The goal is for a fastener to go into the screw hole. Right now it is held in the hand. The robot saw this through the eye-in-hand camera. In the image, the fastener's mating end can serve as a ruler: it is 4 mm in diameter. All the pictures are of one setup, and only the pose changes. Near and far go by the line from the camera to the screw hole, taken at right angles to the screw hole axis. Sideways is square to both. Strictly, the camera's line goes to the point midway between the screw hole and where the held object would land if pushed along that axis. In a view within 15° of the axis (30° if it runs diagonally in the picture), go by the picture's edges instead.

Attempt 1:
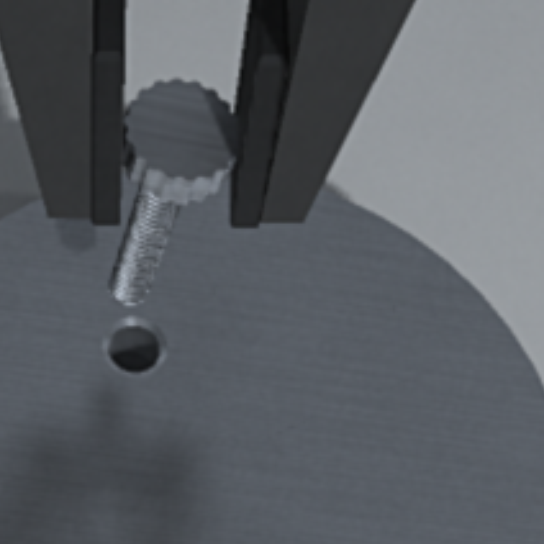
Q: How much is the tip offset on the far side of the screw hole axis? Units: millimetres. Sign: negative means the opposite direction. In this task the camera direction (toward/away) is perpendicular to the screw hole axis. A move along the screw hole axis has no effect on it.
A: -0.5
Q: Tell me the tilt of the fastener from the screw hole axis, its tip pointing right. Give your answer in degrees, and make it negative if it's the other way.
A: -4
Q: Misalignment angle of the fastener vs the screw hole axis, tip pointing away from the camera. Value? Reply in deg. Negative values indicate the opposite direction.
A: 0
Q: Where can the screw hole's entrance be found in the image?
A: (134, 346)

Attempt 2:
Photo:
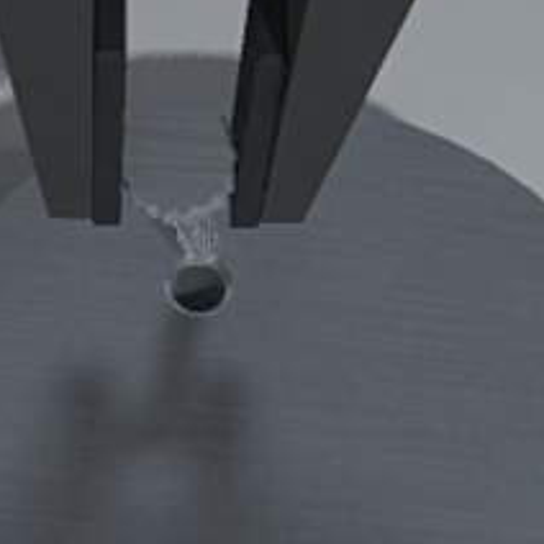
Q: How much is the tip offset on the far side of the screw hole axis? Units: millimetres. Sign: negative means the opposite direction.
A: 1.9
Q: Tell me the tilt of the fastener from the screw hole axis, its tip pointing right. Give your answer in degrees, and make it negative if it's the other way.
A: 6
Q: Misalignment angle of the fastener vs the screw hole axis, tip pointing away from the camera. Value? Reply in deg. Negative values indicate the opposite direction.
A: 16
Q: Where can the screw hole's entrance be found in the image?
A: (198, 285)

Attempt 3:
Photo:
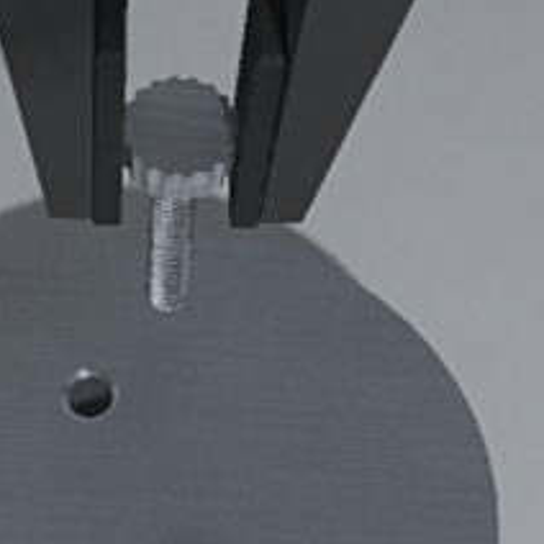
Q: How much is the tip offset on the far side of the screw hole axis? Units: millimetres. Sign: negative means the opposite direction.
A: -7.7
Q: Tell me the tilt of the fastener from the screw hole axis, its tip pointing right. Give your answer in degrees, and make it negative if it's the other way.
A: -5
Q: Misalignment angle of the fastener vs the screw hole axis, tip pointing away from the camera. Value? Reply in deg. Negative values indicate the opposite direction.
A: 3
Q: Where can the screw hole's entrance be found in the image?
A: (89, 394)

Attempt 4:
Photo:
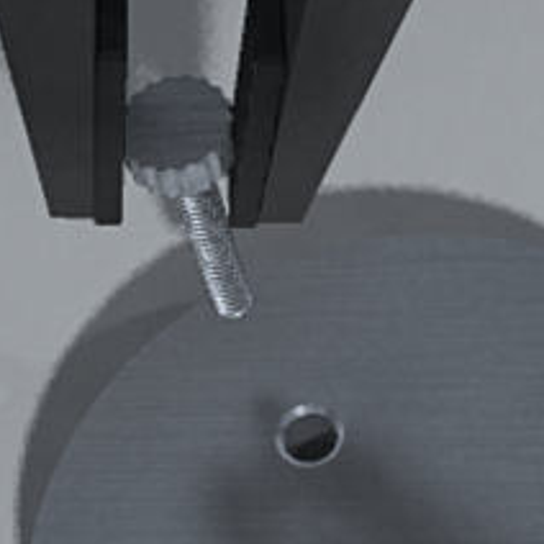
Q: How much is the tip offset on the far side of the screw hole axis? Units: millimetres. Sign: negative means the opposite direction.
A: 10.6
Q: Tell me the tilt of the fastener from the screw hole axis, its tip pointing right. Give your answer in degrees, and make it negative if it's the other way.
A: 0
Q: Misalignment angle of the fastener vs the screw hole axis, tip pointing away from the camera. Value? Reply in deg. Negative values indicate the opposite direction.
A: 0
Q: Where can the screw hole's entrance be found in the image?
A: (309, 435)

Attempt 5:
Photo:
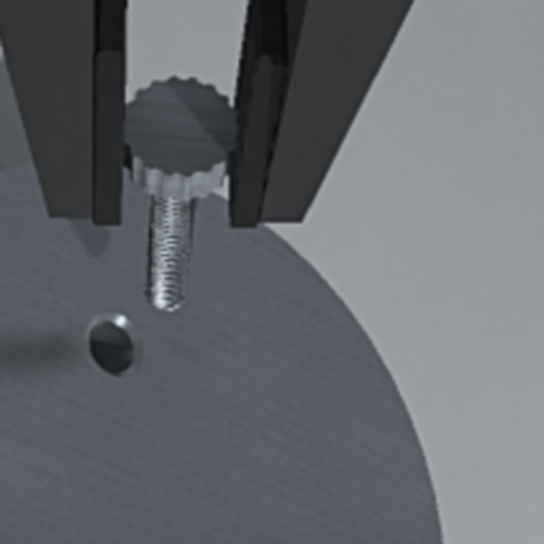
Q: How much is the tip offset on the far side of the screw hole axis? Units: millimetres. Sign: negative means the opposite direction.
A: 1.7
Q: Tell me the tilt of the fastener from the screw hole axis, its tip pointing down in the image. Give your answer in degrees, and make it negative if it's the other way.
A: 23
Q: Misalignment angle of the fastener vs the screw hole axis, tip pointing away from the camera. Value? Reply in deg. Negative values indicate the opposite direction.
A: 25
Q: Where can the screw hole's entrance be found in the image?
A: (115, 344)
